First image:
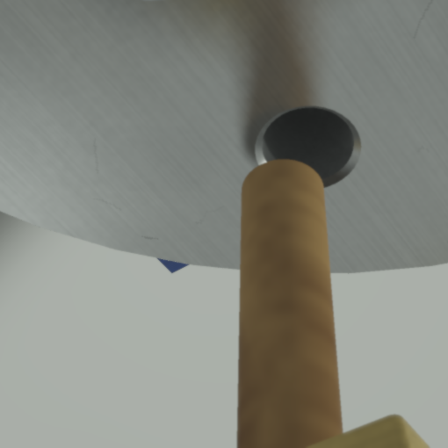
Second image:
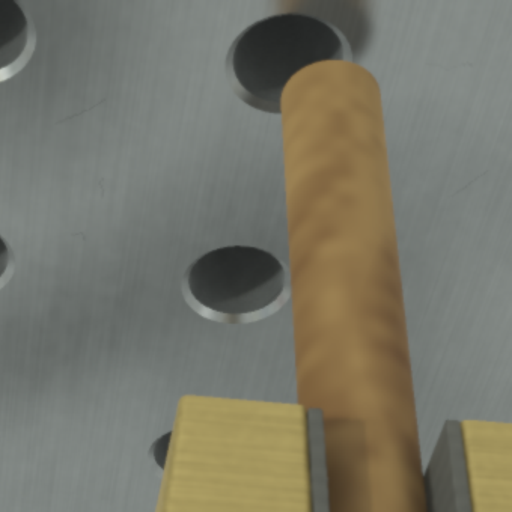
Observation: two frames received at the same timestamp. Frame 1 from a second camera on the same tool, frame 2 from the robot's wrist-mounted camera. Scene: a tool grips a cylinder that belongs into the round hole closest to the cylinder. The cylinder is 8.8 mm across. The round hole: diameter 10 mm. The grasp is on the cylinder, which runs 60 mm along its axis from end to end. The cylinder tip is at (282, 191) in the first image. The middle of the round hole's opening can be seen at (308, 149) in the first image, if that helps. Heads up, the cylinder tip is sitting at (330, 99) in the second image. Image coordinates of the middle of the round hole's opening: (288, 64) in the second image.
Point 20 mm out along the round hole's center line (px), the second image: (297, 218)
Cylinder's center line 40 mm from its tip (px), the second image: (359, 449)
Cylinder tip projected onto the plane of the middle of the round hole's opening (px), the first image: (281, 165)
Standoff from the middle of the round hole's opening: 4.6 mm
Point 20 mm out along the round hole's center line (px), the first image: (316, 278)
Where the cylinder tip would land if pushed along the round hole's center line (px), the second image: (327, 66)
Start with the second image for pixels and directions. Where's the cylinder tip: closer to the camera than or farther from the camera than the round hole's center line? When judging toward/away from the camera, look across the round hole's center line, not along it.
Farther
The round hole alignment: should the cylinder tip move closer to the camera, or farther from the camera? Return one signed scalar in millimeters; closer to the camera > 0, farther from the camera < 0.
+0.6
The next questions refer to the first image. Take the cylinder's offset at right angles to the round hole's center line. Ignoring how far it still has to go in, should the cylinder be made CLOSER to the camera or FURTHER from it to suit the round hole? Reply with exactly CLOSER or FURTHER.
CLOSER
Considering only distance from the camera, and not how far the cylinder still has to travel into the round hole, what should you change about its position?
Move it closer to the camera
